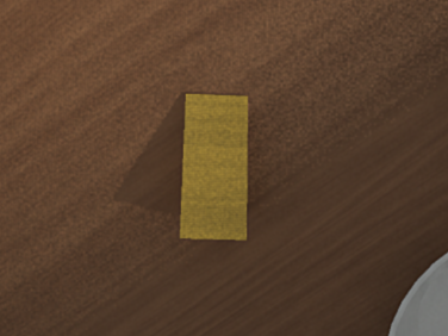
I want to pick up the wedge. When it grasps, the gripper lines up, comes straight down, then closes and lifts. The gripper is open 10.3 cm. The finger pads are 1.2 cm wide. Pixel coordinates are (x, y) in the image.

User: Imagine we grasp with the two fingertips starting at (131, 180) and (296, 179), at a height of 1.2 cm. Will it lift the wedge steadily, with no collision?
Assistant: Yes.
